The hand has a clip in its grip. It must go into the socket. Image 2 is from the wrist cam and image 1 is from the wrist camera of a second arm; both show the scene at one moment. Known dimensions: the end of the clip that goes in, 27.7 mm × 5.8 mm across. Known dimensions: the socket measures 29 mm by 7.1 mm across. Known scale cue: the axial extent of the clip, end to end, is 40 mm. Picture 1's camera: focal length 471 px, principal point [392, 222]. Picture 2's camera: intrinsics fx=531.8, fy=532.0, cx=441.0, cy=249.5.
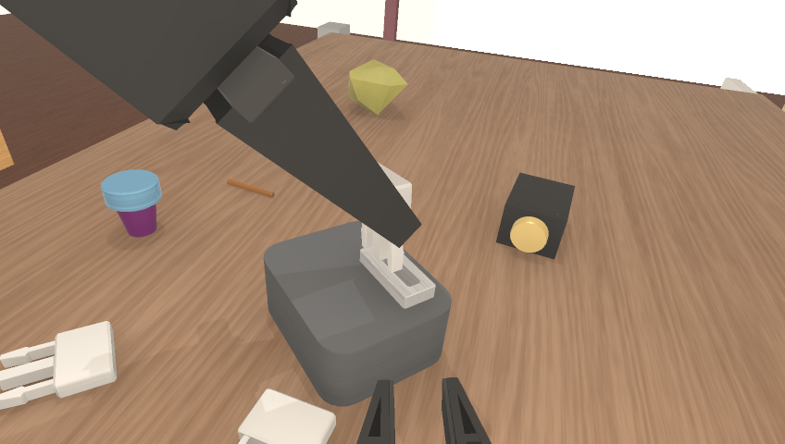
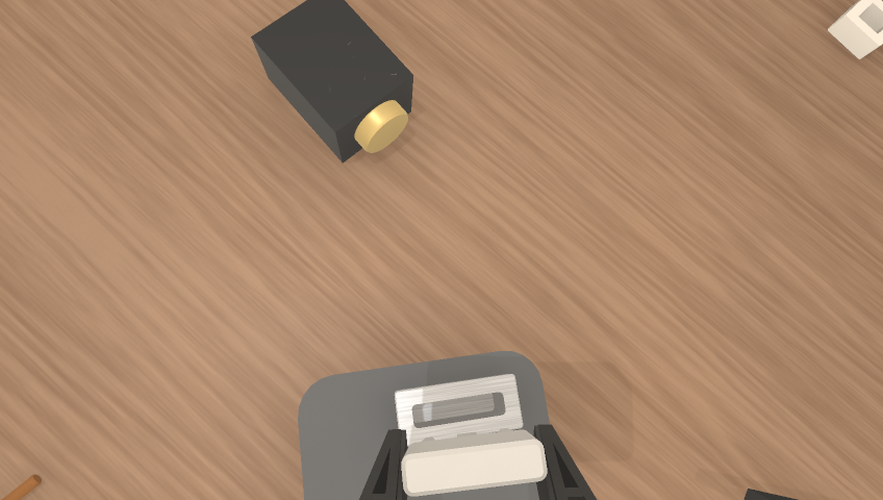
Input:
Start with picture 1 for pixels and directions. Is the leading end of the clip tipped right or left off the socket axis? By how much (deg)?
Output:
right, 3 deg

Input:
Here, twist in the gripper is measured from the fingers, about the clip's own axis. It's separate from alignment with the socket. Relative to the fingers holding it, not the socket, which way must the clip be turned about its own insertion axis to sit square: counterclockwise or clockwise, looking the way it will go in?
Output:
Clockwise

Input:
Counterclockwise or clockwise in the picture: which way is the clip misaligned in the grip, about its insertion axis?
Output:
counterclockwise

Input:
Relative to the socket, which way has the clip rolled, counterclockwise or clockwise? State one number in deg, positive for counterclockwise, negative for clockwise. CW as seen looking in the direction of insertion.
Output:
-1

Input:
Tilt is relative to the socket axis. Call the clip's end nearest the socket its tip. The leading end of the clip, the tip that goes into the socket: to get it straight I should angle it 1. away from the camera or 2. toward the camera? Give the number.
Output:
1

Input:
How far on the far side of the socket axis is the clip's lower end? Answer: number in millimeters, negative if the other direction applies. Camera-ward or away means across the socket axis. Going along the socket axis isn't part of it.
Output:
-5.4

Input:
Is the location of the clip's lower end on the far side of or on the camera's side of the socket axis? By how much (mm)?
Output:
camera's side, 5.4 mm
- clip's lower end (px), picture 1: [381, 257]
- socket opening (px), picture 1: [396, 266]
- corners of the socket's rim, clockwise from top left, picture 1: [373, 251], [385, 247], [421, 282], [408, 287]
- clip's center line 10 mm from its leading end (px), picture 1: [381, 237]
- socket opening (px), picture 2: [459, 409]
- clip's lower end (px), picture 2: [467, 443]
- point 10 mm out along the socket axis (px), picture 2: [463, 412]
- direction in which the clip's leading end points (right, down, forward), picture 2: [0.01, 0.22, 0.98]
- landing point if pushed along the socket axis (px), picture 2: [463, 439]
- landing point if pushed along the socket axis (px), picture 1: [380, 272]

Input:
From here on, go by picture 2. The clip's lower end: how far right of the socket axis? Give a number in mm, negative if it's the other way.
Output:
+1.4

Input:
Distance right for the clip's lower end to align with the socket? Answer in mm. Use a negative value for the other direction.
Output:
-1.4
